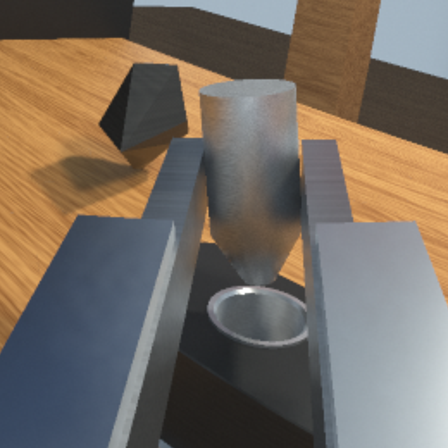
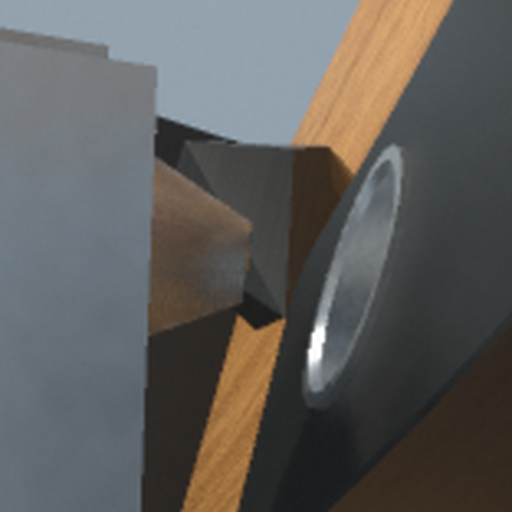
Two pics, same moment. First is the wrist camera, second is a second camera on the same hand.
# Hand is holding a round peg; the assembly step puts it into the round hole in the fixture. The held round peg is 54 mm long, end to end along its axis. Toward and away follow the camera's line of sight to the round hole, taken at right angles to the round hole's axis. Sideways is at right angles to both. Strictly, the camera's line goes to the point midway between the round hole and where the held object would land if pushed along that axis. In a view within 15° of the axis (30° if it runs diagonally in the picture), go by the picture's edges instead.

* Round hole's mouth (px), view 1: [261, 313]
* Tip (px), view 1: [259, 278]
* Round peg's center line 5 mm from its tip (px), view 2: [201, 257]
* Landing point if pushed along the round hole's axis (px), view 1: [253, 310]
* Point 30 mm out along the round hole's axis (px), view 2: [86, 192]
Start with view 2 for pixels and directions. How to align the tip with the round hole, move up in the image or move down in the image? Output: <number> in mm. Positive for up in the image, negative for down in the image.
1.9
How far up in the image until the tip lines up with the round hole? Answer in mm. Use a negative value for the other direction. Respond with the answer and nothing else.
1.9
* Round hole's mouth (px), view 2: [350, 275]
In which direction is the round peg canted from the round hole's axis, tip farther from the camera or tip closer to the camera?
Closer
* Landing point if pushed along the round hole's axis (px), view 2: [342, 291]
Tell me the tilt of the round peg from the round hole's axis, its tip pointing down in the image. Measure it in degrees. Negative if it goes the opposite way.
-11
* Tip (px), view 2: [246, 262]
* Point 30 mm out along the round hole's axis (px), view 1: [280, 220]
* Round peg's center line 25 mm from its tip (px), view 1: [254, 194]
